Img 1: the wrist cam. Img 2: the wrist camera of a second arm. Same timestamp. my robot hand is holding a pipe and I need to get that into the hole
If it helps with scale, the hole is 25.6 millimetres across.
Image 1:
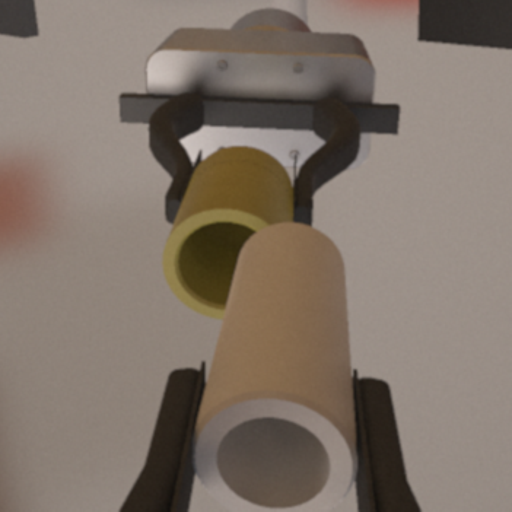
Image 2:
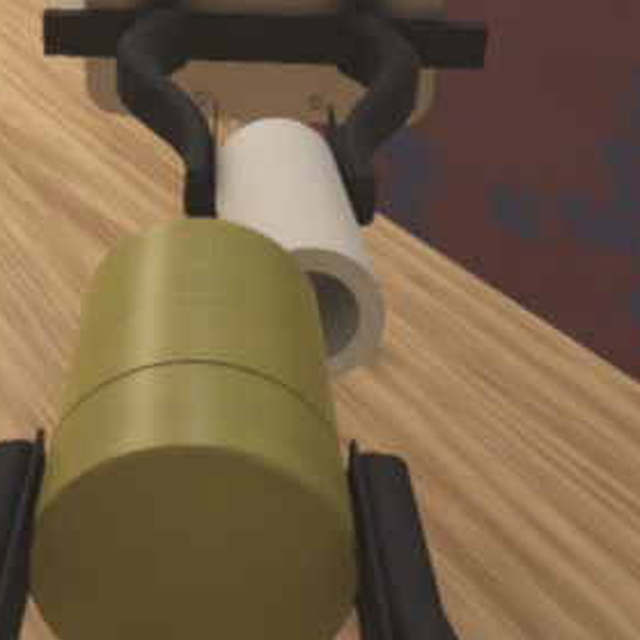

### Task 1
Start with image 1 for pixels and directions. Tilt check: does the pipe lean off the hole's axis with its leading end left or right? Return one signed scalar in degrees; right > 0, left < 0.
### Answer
2
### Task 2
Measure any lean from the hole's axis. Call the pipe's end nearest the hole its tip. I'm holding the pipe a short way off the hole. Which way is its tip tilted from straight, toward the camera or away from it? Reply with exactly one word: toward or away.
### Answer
away
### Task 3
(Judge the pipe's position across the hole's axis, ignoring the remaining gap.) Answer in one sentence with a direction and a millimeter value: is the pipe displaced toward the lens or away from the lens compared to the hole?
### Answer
It is displaced 9.6 mm toward the lens.
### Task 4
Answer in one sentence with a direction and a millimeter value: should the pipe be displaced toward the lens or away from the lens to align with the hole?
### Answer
It should be displaced 9.6 mm away from the lens.
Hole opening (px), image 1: (226, 266)
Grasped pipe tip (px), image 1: (290, 270)
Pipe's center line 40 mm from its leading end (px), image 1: (277, 413)
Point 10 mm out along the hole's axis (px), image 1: (221, 292)
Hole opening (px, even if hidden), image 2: (199, 320)
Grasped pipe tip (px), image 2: (305, 318)
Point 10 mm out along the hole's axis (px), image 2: (201, 277)
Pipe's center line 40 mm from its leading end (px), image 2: (278, 192)
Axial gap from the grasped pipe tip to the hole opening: 11.7 mm
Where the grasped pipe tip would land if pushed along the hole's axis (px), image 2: (313, 371)
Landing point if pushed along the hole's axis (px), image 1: (291, 242)
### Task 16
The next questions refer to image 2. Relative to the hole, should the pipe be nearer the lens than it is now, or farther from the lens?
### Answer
Nearer
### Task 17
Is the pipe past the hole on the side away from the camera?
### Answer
Yes
